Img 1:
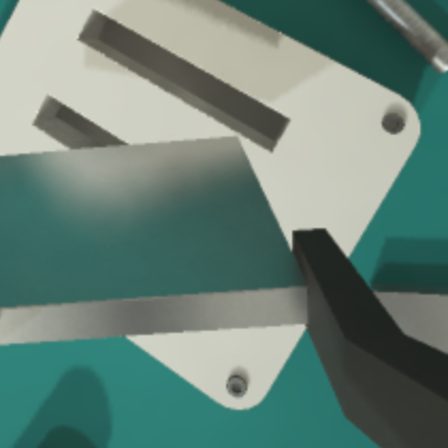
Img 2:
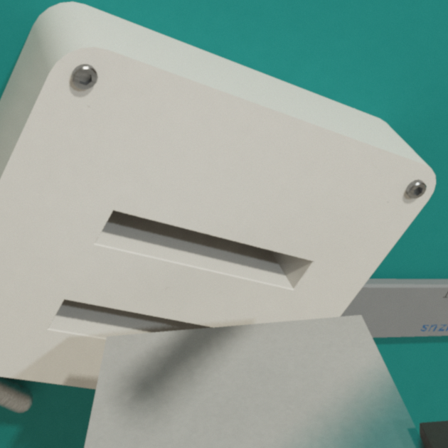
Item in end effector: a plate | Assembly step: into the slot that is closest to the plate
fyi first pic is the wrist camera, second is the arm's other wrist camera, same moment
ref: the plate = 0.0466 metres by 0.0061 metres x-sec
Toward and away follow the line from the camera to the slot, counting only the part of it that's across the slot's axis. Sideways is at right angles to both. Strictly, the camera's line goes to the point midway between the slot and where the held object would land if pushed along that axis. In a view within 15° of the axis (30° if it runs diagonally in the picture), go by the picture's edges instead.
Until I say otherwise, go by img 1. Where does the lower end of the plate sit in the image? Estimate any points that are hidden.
(117, 159)
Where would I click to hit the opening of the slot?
(129, 165)
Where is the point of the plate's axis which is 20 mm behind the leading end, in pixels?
(125, 217)
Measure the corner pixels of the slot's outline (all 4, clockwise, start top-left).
(47, 94), (237, 211), (219, 243), (31, 123)
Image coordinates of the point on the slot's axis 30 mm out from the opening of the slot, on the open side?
(94, 192)
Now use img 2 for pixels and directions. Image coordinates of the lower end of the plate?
(234, 340)
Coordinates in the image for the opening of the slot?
(211, 253)
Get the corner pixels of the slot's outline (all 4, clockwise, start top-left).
(113, 211), (313, 262), (293, 289), (95, 243)
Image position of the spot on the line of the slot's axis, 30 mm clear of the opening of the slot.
(267, 365)
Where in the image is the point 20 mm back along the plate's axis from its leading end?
(241, 401)
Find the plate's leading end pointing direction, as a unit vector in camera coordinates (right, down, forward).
[0.03, -0.28, 0.96]
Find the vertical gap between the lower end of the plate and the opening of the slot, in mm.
19.2
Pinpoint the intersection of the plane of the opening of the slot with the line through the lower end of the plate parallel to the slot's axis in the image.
(201, 271)
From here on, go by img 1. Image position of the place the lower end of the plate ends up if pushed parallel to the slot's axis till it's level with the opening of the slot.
(138, 145)
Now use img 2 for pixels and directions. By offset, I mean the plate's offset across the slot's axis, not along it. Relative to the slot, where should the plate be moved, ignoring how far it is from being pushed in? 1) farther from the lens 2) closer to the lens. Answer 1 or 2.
2
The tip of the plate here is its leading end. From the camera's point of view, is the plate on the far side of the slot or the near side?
The far side
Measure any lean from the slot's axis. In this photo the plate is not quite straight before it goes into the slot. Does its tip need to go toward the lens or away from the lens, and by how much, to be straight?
Toward the lens, 24°
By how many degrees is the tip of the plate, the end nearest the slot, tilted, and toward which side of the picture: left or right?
8° to the right
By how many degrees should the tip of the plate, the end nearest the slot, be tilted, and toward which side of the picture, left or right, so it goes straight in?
8° to the left
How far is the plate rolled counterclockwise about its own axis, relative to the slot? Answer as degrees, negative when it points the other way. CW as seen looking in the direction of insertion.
32
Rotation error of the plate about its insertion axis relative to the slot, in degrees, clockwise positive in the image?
-32
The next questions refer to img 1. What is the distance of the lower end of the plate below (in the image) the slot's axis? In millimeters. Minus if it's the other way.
-4.5
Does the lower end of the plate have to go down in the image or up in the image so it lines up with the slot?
down
